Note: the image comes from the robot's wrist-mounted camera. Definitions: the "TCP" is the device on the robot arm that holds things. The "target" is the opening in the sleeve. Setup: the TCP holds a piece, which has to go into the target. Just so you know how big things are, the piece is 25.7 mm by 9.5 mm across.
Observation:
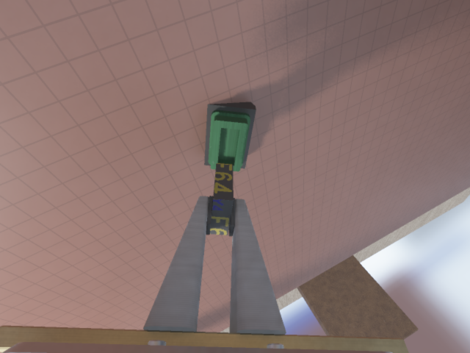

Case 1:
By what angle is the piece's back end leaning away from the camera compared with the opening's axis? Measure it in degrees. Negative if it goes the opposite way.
-1

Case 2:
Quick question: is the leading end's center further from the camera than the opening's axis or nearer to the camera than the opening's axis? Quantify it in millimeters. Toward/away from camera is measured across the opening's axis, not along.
further, 8.1 mm

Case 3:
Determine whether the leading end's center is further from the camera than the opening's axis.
yes

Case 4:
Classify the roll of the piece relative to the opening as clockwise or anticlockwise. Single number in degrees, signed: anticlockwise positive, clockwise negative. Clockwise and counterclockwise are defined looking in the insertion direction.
0

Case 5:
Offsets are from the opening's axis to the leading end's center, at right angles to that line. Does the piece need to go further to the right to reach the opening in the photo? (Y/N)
Y

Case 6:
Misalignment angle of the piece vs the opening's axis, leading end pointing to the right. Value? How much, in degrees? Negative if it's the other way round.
0
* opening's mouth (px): (228, 148)
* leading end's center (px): (222, 181)
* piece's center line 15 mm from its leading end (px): (221, 199)
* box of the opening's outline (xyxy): [217, 127, 239, 165]
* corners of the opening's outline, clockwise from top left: (221, 127), (239, 129), (234, 165), (217, 164)
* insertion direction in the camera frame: [-0.02, -0.63, 0.77]
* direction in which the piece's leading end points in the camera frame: [-0.01, -0.62, 0.78]
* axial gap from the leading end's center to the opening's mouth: 23.9 mm
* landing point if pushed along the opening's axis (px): (223, 158)
